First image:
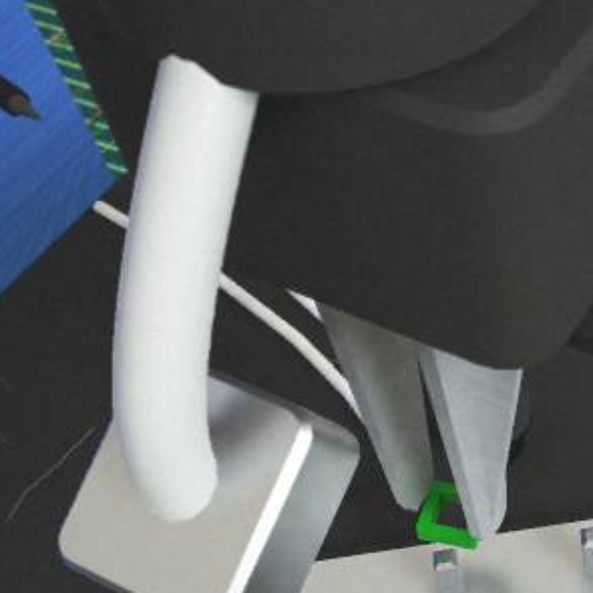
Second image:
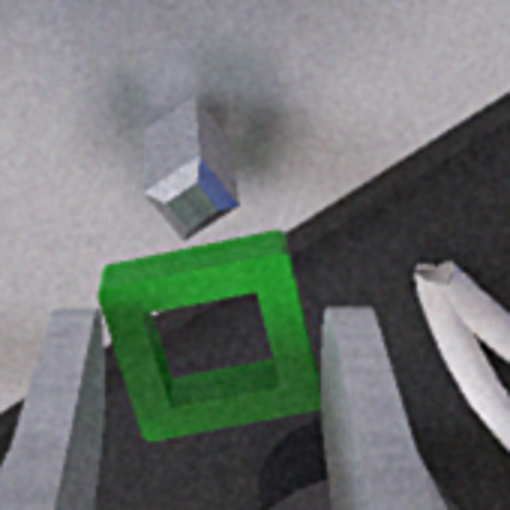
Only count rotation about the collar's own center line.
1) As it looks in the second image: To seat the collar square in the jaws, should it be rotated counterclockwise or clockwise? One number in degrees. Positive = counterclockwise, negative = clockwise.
-13

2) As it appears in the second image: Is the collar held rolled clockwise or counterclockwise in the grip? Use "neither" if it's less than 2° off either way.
Counterclockwise
